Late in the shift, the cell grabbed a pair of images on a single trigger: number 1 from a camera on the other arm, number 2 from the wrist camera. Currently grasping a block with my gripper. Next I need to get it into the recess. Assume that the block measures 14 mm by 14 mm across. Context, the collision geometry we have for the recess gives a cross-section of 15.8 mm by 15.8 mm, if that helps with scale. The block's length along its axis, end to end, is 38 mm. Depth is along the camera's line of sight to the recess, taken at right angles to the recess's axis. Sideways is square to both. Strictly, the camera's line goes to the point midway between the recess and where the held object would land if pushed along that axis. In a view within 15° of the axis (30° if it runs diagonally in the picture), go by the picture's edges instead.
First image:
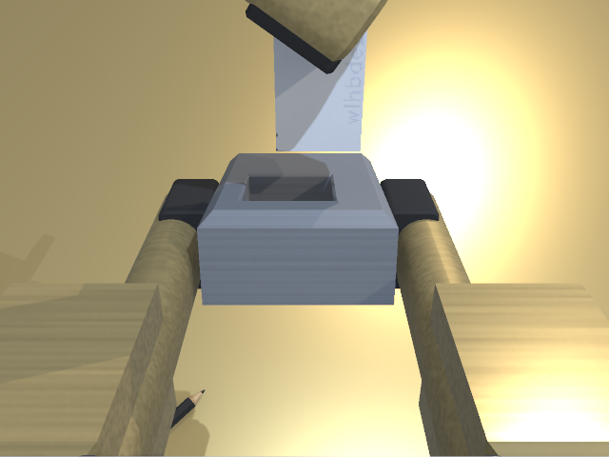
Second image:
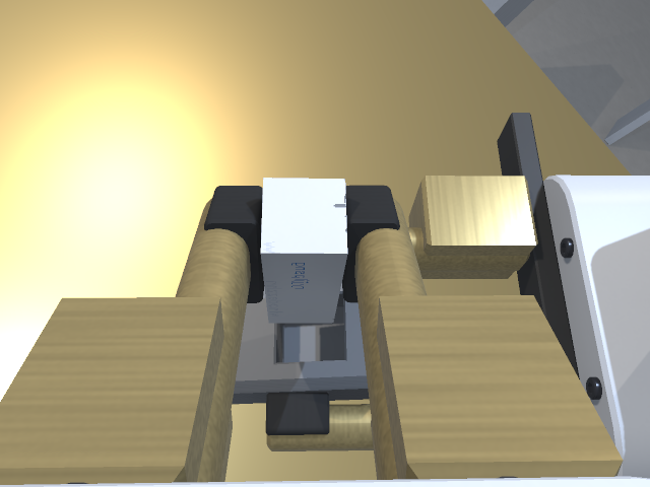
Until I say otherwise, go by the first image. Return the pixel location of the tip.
x=317, y=135
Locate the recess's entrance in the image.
x=288, y=186
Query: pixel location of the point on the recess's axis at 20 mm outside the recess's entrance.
x=287, y=72
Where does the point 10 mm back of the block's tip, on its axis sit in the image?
x=318, y=79
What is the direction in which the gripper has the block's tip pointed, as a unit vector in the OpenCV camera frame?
[0.00, 0.86, 0.52]
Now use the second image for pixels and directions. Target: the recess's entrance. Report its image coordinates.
x=309, y=327
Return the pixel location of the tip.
x=301, y=292
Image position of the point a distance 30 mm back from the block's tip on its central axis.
x=303, y=235
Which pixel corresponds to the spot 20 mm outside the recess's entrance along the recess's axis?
x=295, y=299
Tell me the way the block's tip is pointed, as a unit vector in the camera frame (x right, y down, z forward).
[-0.05, 0.42, 0.91]
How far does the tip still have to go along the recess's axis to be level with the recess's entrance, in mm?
9.2 mm
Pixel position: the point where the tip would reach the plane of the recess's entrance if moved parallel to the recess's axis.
x=307, y=305
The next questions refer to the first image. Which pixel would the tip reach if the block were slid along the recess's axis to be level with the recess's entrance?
x=317, y=185
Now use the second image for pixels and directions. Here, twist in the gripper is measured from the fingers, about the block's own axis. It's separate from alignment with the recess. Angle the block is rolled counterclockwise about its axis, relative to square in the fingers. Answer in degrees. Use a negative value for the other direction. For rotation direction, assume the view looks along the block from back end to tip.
0
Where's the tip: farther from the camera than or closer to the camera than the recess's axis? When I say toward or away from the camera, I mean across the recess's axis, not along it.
Farther
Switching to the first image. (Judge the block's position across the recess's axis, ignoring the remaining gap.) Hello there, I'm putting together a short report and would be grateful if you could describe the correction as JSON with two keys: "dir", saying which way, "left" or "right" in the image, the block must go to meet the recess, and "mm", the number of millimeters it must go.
{"dir": "left", "mm": 5.2}
